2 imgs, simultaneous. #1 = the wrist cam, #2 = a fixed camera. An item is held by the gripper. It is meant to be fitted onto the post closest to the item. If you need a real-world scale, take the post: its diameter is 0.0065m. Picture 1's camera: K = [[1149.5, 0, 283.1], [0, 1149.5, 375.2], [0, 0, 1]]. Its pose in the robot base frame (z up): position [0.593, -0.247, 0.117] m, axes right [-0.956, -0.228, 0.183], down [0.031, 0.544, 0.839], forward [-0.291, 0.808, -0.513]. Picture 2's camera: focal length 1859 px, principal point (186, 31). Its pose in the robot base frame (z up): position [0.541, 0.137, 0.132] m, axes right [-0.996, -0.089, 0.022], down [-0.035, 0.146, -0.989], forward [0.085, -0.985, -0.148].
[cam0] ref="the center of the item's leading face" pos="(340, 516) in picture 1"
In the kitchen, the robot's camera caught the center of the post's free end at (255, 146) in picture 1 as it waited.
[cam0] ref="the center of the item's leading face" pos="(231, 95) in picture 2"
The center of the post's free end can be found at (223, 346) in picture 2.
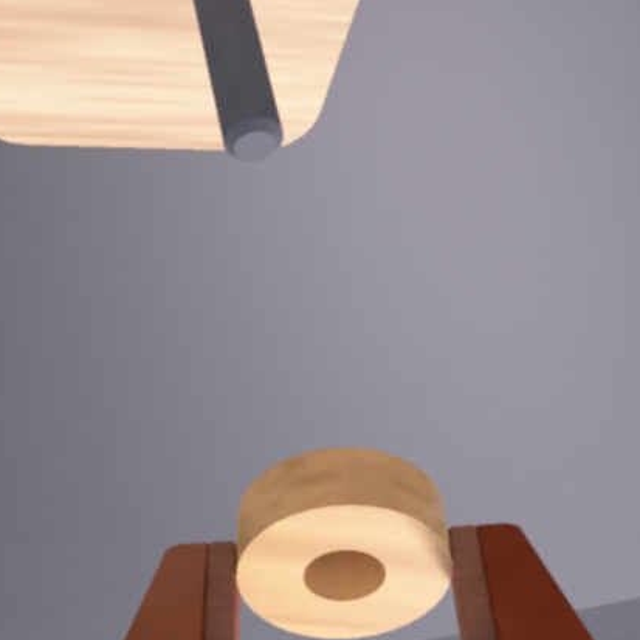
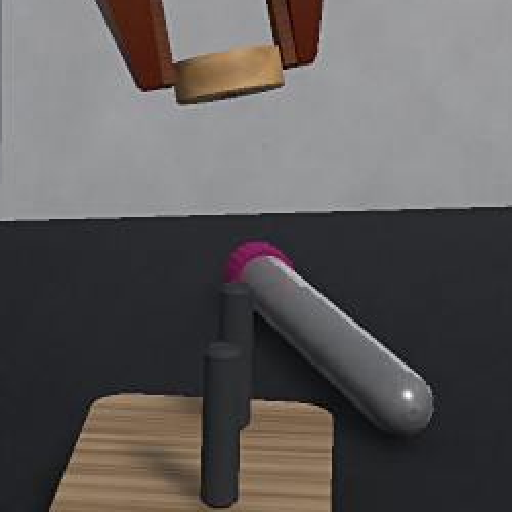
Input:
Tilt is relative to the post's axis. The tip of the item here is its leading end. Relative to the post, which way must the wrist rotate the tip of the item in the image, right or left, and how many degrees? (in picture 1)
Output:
Left, 7 degrees
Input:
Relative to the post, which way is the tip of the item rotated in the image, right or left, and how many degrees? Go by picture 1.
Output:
Right, 7 degrees
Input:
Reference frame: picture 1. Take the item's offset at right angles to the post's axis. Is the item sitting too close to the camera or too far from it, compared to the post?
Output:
Too far
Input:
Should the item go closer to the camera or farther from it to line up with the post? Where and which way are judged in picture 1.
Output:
Closer
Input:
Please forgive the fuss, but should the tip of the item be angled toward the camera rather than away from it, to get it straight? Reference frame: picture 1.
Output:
Yes
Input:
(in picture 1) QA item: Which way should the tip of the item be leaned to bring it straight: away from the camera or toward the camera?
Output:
The tip should be leaned 17° toward the camera.
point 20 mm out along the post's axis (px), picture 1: (290, 299)
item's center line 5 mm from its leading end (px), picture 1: (343, 561)
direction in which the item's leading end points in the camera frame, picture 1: [-0.02, -0.68, 0.73]
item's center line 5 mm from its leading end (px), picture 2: (225, 65)
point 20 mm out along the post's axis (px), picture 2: (226, 229)
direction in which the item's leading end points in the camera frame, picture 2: [0.18, 0.98, -0.10]
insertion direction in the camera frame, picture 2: [-0.02, 0.99, 0.15]
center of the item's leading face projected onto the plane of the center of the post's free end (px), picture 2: (224, 348)
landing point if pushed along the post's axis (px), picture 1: (256, 153)
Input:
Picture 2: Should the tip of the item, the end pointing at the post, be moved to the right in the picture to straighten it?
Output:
No
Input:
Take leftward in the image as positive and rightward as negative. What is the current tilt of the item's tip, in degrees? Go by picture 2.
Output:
-12°
